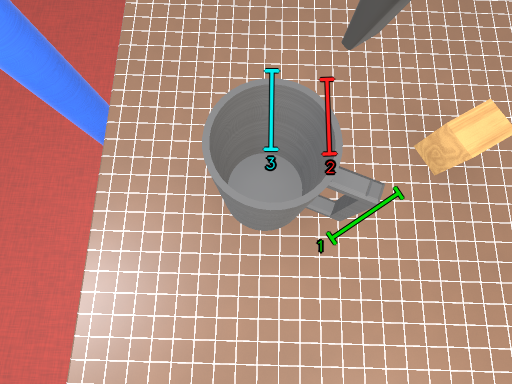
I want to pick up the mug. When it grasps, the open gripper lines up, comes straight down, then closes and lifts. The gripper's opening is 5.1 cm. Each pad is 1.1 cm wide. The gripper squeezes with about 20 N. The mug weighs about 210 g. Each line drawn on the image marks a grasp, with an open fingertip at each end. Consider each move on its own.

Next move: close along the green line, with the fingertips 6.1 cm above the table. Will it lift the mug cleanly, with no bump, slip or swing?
No

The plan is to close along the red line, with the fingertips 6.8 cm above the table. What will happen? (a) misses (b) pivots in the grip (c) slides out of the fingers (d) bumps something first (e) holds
d
